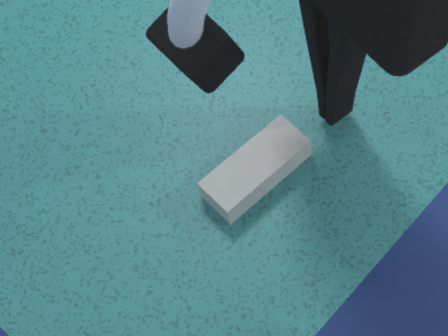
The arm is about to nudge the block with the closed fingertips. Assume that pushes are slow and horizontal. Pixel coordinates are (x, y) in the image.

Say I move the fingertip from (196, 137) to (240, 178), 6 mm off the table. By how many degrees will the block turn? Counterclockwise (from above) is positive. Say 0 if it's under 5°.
18
